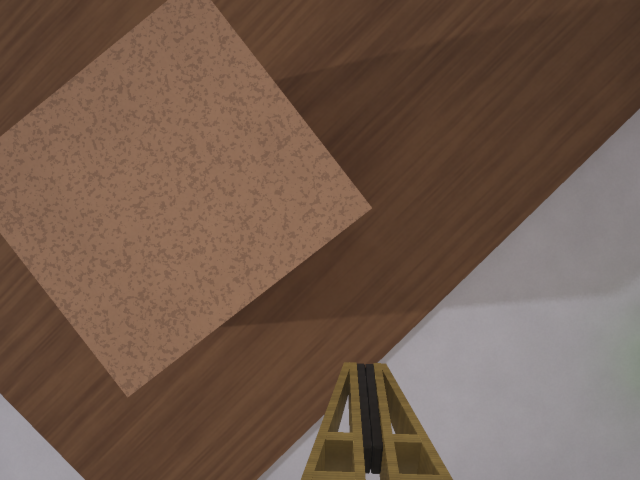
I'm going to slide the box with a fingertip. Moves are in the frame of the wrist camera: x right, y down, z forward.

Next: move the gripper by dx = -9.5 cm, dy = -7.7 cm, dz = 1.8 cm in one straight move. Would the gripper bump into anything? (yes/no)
yes
